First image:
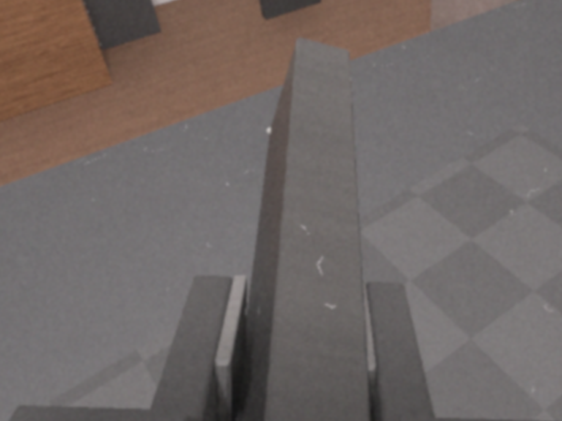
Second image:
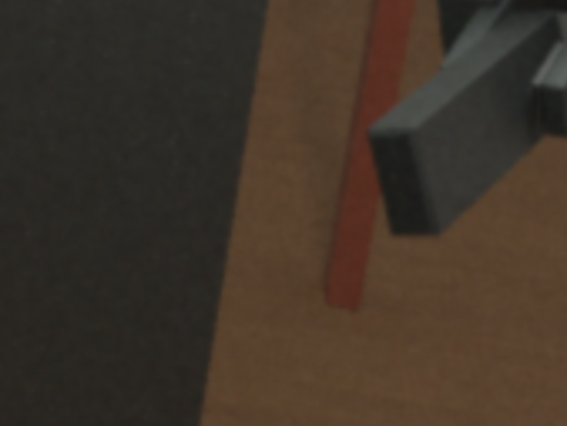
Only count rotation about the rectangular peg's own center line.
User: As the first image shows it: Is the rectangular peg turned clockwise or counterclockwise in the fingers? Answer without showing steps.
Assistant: Clockwise
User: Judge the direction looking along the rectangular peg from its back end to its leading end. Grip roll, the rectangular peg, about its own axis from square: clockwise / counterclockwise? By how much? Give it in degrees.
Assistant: Clockwise, 13°
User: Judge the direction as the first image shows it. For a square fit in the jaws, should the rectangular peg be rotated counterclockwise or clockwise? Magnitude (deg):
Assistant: Counterclockwise, 13°
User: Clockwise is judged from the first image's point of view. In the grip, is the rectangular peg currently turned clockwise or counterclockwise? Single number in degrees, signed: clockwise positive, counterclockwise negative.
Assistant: 13
